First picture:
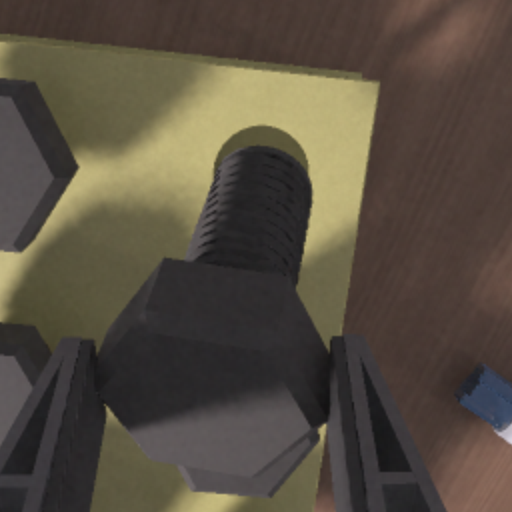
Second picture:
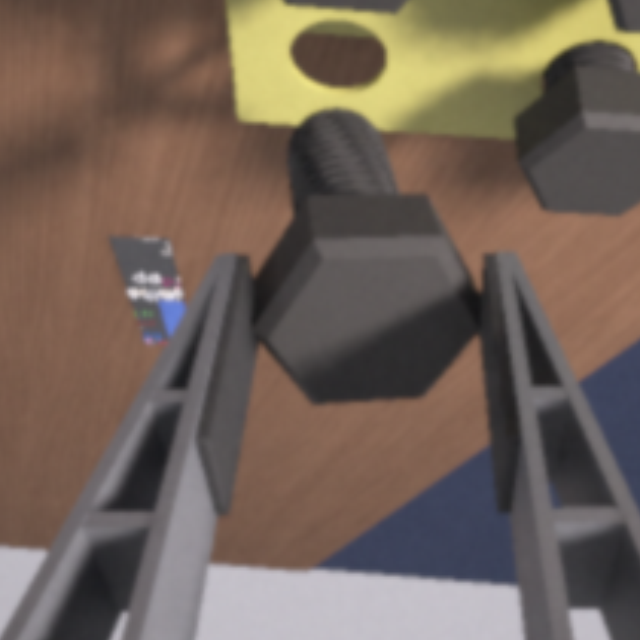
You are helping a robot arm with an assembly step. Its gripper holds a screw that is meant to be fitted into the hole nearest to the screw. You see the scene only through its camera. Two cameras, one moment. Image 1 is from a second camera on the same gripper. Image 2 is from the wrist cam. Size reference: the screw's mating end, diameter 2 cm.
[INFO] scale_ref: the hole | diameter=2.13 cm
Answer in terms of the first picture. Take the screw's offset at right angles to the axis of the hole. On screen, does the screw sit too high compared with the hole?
Yes

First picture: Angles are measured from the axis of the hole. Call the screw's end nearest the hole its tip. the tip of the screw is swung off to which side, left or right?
right

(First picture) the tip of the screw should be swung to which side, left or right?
left

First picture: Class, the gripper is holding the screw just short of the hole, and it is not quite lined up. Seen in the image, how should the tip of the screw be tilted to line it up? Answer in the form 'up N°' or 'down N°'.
down 22°

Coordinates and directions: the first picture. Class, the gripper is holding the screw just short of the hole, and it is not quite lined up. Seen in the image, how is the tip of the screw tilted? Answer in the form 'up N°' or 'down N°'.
up 22°
